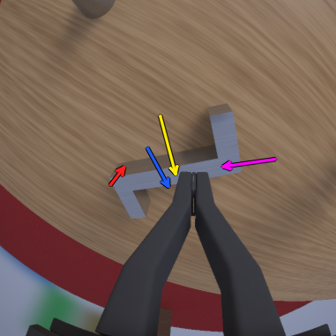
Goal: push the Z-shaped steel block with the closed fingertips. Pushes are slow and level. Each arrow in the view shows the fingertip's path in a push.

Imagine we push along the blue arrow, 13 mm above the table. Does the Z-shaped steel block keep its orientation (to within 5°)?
No
